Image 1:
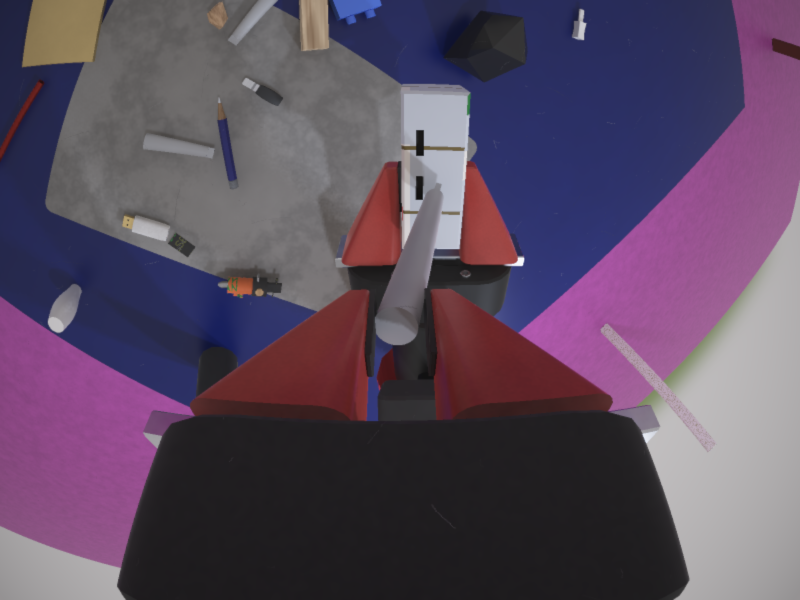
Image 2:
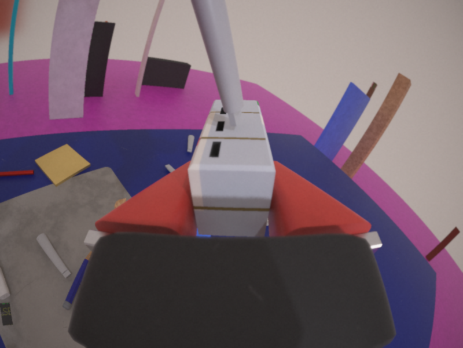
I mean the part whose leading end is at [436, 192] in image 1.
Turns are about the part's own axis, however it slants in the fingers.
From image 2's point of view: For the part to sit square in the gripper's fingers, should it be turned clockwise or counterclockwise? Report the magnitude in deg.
12.3° counterclockwise
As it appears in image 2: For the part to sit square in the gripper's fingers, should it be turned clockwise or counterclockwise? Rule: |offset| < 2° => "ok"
counterclockwise
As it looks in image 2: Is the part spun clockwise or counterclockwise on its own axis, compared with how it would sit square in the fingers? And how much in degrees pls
12.3° clockwise
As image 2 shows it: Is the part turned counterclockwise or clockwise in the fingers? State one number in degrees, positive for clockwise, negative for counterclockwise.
12.3
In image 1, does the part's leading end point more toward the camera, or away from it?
away
